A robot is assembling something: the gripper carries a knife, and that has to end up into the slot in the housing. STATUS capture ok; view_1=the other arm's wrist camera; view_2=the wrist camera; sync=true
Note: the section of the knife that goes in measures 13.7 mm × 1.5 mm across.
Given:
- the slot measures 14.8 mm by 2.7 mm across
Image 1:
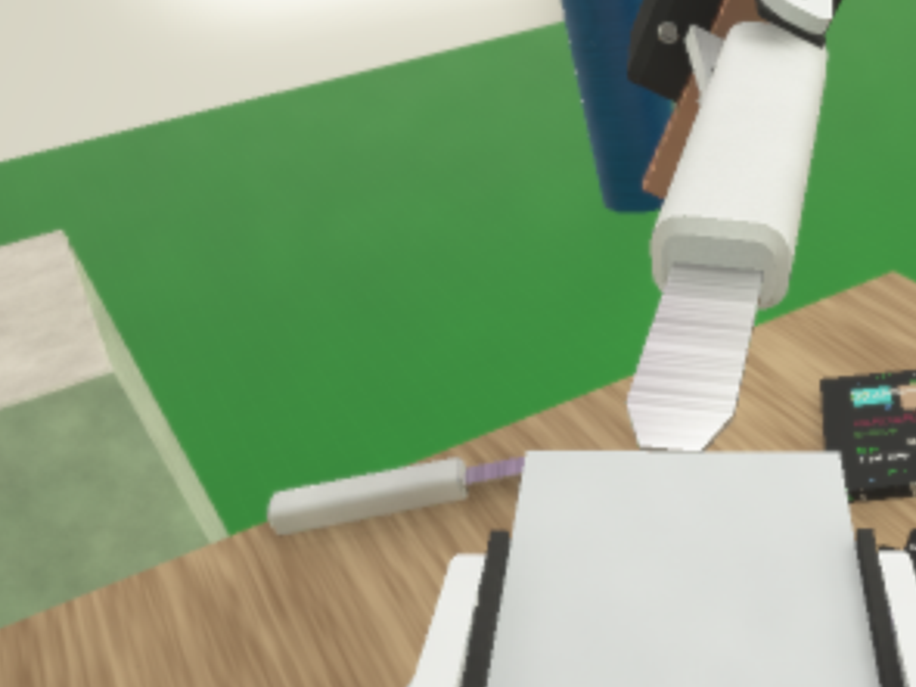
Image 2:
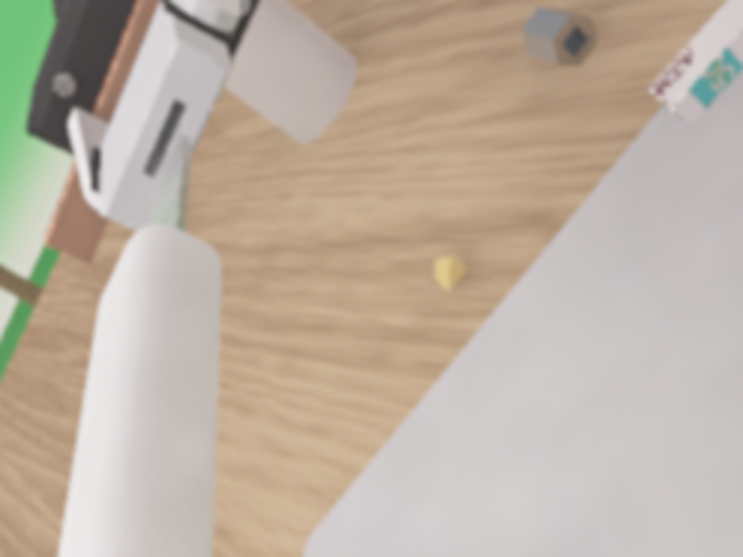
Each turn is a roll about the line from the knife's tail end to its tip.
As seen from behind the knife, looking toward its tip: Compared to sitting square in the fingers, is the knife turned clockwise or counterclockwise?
Clockwise

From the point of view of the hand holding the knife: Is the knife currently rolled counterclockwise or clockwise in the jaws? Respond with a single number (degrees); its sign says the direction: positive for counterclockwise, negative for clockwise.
-24

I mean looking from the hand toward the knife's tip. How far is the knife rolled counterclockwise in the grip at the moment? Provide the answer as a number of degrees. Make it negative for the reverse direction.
-24

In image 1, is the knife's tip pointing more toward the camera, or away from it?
Toward
